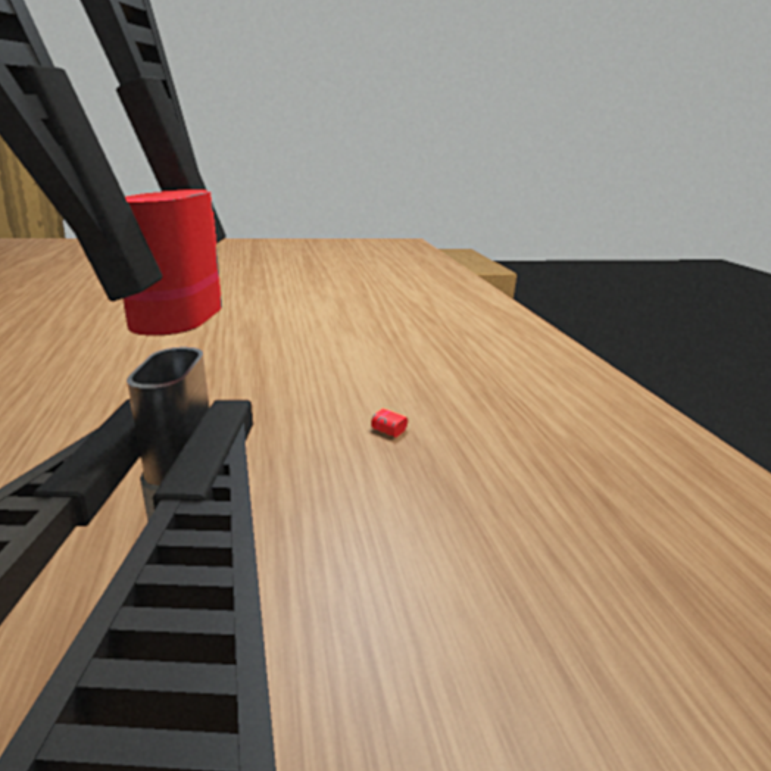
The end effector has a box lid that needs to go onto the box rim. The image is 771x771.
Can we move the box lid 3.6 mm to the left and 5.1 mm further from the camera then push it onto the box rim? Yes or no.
No. That move goes the wrong way. Roll the box lid 5.1° anticlockwise, as seen from its rear end. Shift the box lid 3.6 mm to the left and 5.1 mm nearer to the camera. Then push it straight on.
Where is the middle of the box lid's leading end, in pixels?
[177, 317]
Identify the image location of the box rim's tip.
[166, 365]
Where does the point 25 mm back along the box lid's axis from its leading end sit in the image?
[162, 198]
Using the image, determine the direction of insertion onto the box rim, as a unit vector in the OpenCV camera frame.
[0.03, 0.93, 0.35]
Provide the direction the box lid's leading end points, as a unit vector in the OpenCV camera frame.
[0.03, 0.94, 0.33]
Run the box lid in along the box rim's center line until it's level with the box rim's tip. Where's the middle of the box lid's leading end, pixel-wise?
[182, 354]
